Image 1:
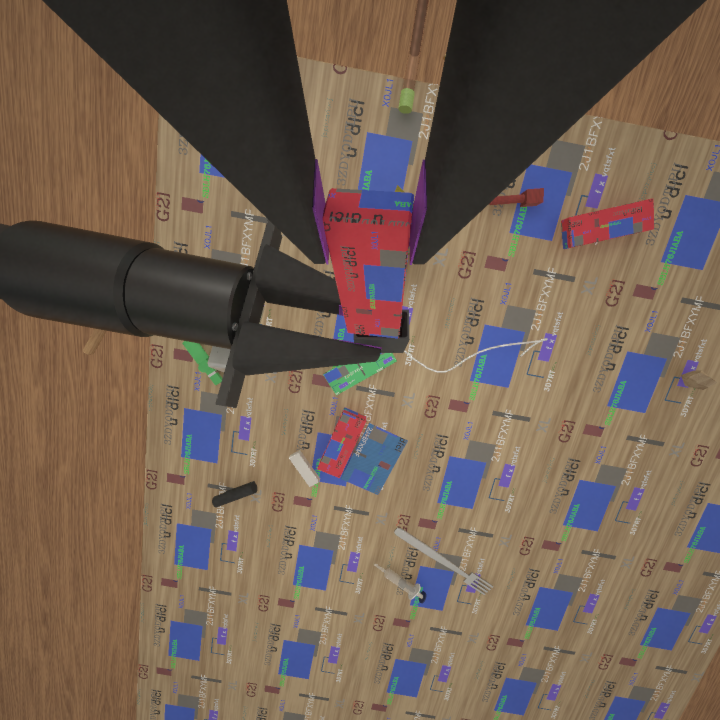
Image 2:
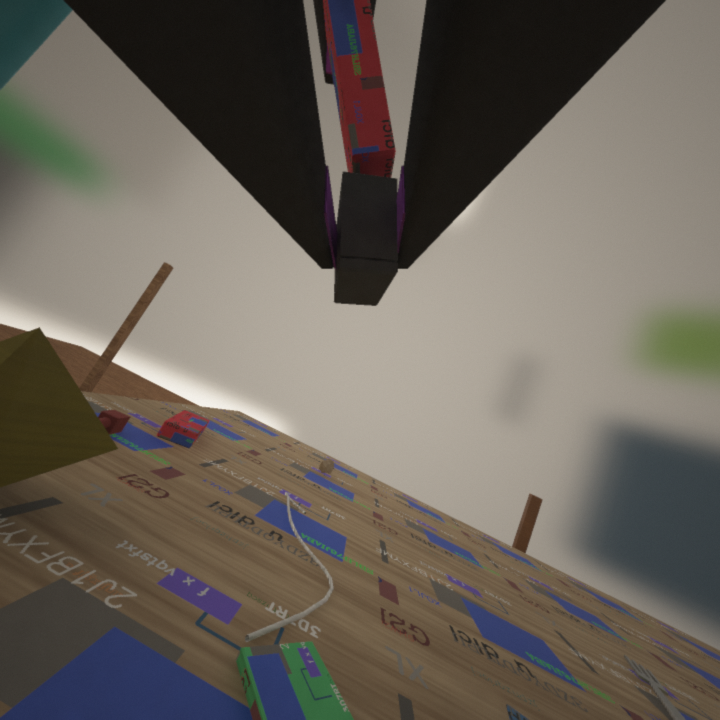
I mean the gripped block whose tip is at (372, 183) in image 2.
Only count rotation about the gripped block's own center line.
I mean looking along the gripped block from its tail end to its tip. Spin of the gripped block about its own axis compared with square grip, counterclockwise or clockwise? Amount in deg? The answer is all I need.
8 degrees clockwise
